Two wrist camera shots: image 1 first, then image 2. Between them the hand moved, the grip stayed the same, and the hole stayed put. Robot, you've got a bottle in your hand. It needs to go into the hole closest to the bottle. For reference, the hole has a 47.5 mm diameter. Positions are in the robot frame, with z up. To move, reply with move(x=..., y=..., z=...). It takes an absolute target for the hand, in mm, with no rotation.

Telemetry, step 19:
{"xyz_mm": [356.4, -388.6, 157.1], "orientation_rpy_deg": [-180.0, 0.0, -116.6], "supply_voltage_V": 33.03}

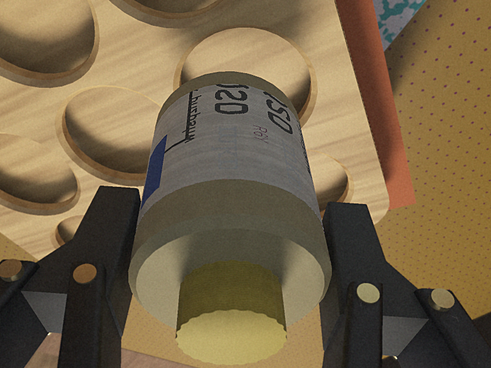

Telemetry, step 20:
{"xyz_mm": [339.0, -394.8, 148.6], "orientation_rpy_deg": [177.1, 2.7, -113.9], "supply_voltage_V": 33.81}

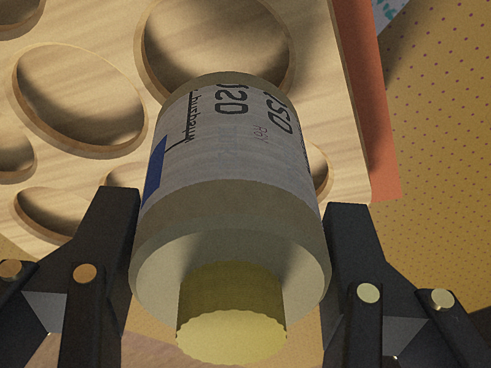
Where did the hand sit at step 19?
[356.4, -388.6, 157.1]
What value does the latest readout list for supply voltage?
33.81 V
